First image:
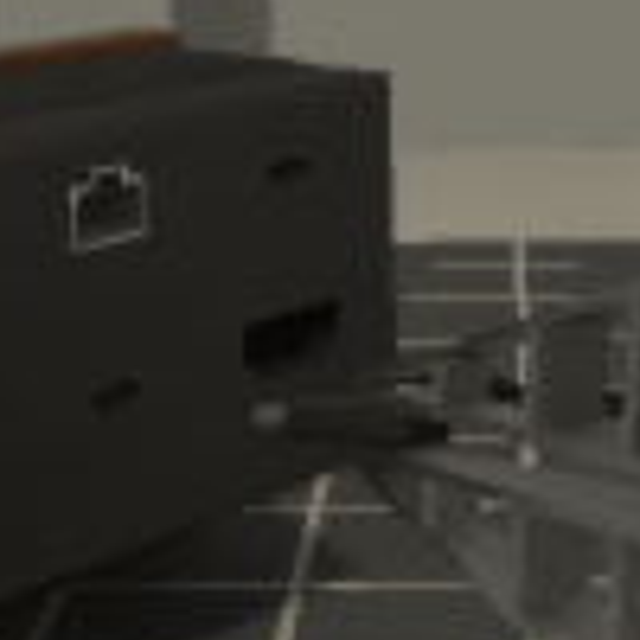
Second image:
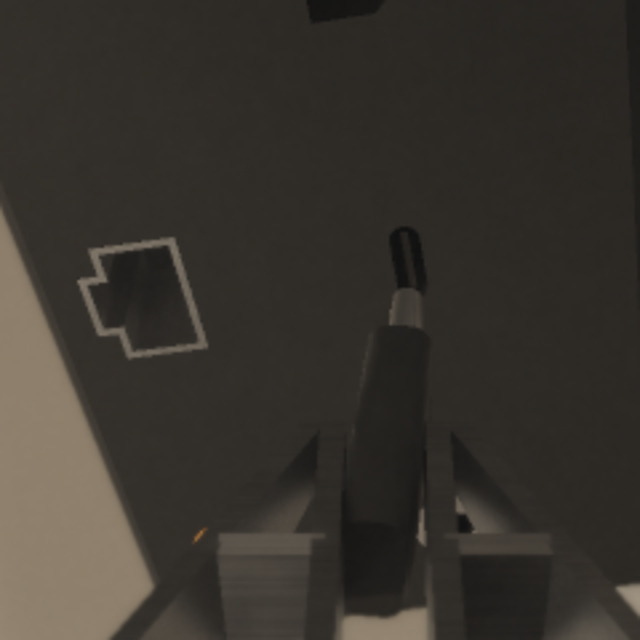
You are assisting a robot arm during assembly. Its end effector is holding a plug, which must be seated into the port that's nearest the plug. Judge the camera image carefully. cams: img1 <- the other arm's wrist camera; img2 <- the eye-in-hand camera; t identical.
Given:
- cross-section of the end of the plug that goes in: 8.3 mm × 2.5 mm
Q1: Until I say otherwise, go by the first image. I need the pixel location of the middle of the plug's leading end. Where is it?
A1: (273, 414)
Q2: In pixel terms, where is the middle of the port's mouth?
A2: (116, 397)
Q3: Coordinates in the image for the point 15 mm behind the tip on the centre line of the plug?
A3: (353, 422)
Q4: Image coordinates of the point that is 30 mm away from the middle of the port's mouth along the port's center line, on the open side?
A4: (270, 432)
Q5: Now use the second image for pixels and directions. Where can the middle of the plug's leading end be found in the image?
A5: (407, 325)
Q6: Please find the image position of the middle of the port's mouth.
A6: (408, 264)
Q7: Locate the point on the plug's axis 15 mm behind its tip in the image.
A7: (391, 444)
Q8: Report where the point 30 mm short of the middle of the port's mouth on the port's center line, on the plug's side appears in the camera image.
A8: (413, 462)
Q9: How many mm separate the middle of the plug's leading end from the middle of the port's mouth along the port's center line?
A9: 22.4 mm
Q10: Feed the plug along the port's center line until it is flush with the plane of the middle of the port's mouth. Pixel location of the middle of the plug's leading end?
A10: (404, 187)
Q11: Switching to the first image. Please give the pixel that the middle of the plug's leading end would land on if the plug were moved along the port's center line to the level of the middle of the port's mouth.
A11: (160, 389)
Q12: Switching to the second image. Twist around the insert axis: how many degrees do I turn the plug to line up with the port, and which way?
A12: 9°, counterclockwise
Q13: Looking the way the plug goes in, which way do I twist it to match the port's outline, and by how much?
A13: Counterclockwise, 9°
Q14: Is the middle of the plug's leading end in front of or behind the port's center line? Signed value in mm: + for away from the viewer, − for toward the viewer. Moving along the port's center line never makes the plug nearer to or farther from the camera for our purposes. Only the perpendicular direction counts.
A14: -8.8
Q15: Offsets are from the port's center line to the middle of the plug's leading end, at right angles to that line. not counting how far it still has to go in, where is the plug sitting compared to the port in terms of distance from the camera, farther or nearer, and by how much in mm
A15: nearer, 8.8 mm
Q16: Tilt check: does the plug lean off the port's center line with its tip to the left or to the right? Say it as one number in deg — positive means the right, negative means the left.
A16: 6
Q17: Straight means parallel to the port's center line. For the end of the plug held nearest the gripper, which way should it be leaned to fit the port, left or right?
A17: right
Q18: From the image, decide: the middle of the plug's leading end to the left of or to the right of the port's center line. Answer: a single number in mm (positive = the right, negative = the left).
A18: -0.2
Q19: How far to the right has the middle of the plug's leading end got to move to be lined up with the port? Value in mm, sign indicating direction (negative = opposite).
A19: 0.2
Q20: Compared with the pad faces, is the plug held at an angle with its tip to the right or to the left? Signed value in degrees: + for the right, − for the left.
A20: 6
